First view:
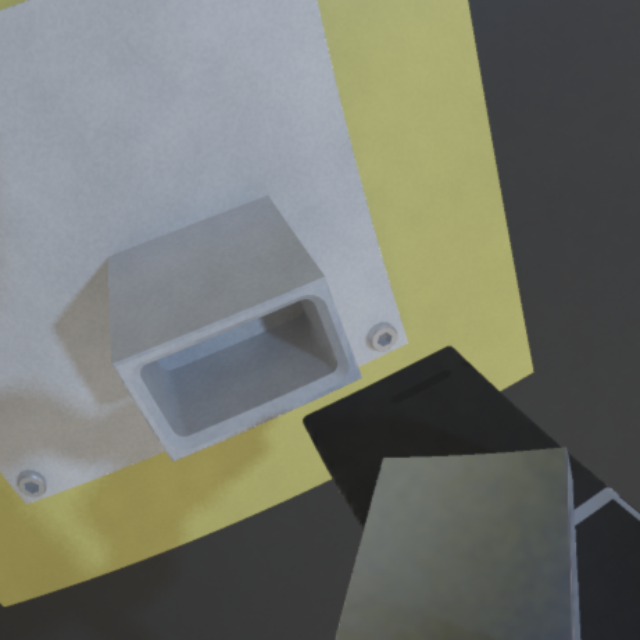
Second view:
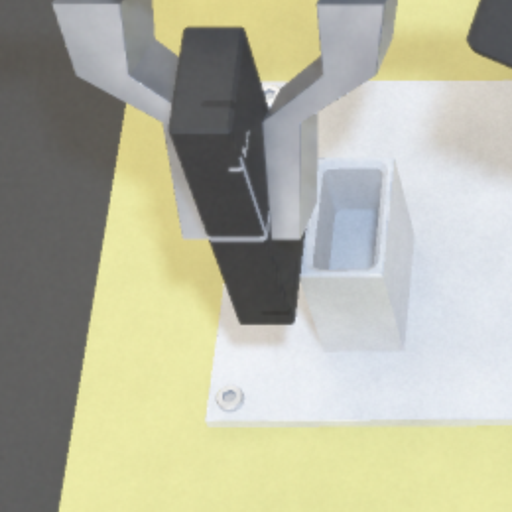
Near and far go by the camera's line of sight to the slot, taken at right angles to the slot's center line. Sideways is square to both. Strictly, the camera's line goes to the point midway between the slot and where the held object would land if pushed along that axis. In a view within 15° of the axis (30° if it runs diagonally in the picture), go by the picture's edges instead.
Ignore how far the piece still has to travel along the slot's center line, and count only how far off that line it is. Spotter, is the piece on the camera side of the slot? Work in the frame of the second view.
Yes
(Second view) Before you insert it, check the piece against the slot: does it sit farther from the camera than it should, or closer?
Closer
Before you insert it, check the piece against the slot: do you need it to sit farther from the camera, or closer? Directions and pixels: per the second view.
Farther
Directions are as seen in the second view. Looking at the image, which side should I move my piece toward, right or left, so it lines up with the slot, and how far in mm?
Right, 20 mm
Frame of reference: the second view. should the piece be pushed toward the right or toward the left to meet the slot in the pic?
toward the right
